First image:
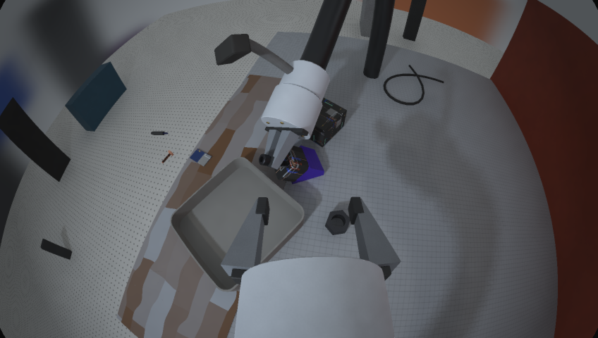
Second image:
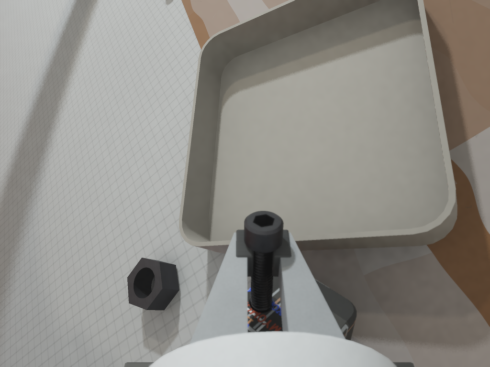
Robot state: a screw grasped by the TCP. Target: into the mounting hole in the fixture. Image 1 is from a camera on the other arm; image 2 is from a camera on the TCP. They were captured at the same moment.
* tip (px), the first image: [287, 164]
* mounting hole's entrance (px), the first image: [287, 164]
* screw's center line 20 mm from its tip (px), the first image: [276, 162]
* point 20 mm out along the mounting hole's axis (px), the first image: [276, 162]
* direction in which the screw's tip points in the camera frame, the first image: [0.72, 0.14, 0.68]
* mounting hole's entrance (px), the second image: [261, 302]
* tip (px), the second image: [261, 302]
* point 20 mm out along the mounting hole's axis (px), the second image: [262, 270]
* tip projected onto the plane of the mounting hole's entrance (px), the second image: [261, 302]
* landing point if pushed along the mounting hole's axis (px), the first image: [287, 164]
